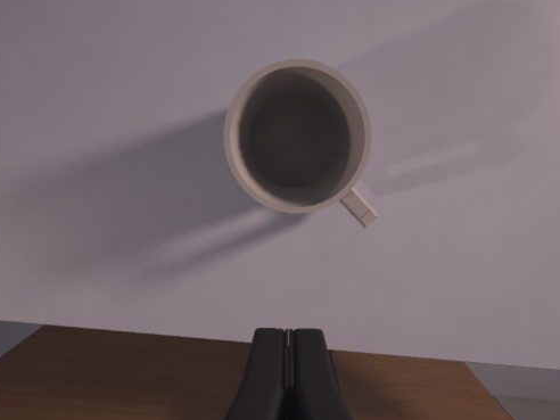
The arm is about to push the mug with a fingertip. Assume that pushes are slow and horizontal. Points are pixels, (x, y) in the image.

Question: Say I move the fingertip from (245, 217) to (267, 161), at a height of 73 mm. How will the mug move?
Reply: It slides, and turns clockwise by about 20° (seen from above).
